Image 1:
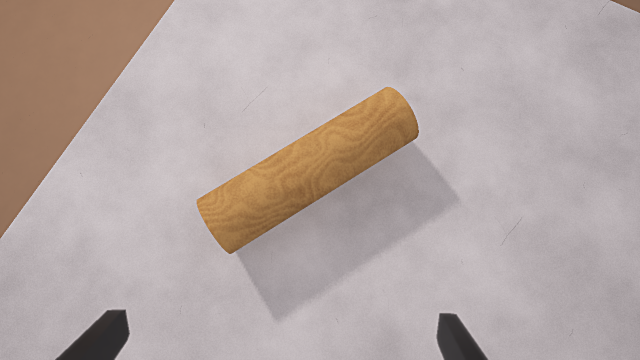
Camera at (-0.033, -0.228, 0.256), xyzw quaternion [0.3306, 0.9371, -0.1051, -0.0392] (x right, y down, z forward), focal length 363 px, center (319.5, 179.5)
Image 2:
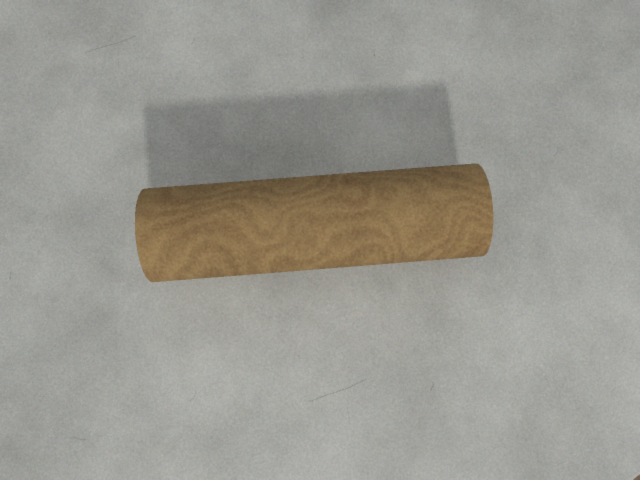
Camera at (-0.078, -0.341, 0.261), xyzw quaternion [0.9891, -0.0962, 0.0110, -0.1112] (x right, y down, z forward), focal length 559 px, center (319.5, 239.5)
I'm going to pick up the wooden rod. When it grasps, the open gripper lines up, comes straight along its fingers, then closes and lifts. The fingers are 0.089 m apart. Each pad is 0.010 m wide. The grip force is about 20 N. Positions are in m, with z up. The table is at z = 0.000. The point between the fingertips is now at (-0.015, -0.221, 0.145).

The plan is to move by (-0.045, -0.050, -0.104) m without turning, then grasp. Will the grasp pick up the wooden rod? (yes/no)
no

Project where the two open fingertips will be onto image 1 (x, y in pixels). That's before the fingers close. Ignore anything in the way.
(235, 176) and (381, 178)

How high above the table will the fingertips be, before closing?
0.041 m

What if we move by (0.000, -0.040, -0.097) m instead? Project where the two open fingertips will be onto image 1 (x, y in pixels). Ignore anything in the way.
(177, 236) and (334, 238)

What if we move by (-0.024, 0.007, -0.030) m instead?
(233, 281) and (472, 284)

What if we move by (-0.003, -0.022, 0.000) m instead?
(98, 252) and (395, 256)
